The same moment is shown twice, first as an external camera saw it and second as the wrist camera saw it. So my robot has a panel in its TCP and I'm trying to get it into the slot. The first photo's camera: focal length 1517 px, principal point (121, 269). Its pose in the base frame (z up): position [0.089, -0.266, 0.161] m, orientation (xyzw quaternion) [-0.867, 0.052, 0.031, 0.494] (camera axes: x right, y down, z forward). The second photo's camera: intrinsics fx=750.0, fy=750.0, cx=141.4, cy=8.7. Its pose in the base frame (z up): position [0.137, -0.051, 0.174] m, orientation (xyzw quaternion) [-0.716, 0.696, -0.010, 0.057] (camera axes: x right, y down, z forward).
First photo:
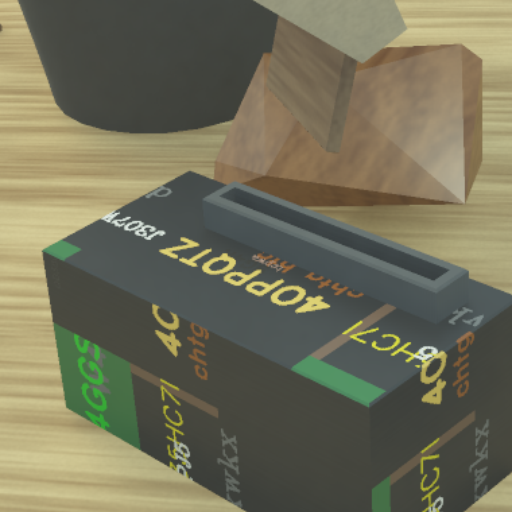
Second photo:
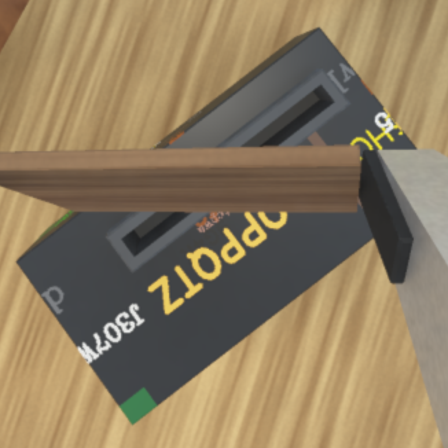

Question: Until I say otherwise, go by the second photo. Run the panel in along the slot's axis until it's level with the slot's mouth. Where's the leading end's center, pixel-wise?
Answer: (206, 187)
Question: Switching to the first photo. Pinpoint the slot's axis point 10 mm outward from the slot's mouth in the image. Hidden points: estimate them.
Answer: (325, 175)
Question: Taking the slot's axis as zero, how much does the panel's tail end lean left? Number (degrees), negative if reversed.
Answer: -13
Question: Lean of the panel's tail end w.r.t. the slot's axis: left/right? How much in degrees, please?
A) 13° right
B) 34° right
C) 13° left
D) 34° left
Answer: A
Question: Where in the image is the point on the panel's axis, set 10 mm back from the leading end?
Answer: (311, 53)
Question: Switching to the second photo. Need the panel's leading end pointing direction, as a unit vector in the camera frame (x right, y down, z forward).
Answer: [0.25, 0.36, 0.90]
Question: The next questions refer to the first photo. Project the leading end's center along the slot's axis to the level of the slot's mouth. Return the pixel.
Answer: (304, 222)
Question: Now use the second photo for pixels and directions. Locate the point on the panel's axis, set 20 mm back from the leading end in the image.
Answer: (183, 186)
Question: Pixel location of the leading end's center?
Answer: (209, 205)
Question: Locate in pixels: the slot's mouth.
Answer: (227, 170)
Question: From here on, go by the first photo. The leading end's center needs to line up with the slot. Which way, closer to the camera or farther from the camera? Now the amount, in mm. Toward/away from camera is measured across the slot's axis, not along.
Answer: 3.1 mm closer
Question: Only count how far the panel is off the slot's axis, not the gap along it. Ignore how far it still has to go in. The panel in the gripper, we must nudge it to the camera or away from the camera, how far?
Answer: To the camera, 3.1 mm.
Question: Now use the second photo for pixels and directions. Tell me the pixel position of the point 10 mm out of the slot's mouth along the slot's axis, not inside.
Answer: (231, 177)
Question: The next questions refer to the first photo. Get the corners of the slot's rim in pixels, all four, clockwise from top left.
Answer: (218, 196), (234, 187), (449, 269), (433, 280)
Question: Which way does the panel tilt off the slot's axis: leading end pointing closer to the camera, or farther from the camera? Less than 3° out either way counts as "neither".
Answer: closer
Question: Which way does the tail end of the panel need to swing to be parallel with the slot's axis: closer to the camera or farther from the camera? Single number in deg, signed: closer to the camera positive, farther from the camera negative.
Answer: 14
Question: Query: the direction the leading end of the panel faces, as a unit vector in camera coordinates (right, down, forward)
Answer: [-0.15, 0.94, 0.31]
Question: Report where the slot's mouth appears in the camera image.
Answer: (327, 230)
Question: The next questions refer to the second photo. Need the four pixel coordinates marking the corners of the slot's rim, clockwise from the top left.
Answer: (120, 239), (320, 84), (335, 101), (134, 257)
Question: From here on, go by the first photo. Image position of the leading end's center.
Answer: (299, 117)
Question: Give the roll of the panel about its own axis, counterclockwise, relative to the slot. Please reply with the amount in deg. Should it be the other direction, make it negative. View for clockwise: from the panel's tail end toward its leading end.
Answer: -37
